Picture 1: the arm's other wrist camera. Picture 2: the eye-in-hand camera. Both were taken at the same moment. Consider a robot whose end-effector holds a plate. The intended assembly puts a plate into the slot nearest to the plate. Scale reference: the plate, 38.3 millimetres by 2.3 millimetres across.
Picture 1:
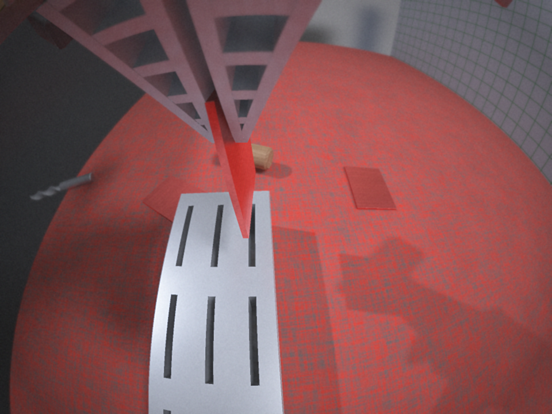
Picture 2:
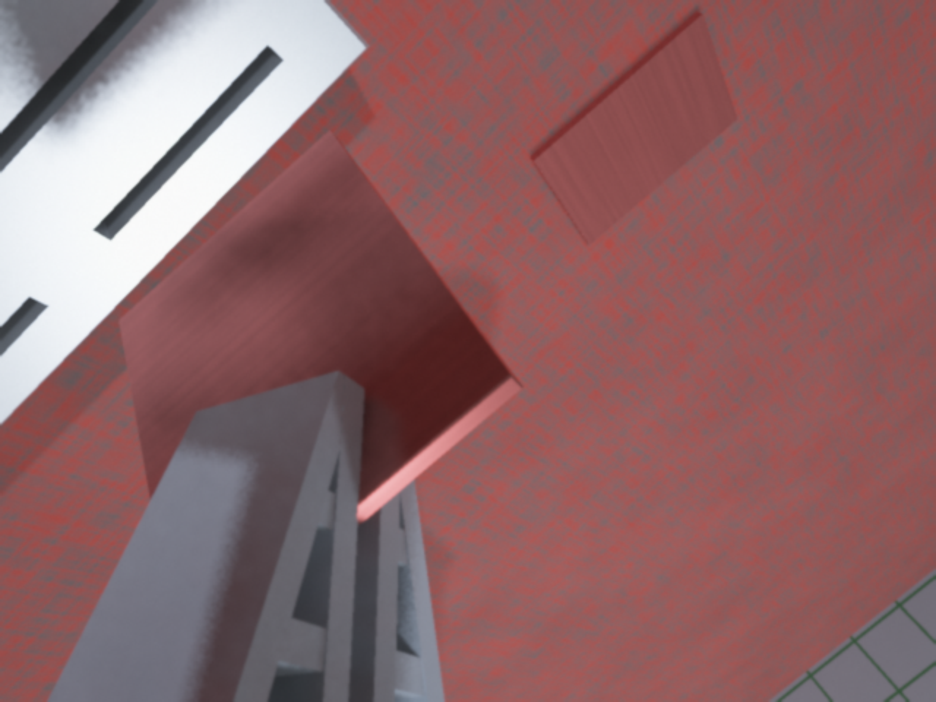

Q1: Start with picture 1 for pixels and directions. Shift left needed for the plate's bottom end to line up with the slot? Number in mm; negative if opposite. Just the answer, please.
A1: 0.5
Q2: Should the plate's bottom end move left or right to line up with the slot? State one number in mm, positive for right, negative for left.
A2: -0.5
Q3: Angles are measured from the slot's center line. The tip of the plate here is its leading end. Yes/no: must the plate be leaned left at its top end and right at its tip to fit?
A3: no
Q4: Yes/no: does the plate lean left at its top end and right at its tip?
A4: yes
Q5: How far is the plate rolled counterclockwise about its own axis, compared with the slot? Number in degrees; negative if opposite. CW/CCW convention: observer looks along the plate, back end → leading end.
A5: -3.9
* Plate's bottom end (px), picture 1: (250, 201)
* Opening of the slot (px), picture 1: (251, 232)
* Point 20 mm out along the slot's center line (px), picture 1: (249, 207)
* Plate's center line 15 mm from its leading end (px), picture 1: (244, 175)
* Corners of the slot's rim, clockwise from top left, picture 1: (249, 204), (255, 203), (255, 266), (248, 266)
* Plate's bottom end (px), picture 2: (228, 231)
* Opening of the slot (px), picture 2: (186, 146)
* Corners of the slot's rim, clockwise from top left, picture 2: (267, 43), (284, 60), (110, 241), (91, 230)
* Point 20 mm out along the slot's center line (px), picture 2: (218, 212)
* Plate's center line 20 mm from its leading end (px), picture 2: (261, 312)
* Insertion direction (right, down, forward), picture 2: [-0.45, -0.62, 0.65]
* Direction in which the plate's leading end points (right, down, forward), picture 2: [-0.40, -0.58, 0.71]
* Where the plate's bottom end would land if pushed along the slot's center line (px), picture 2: (188, 148)
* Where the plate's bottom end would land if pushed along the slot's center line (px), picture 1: (252, 232)
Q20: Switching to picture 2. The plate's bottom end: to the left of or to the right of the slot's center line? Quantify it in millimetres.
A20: 0.1 mm right
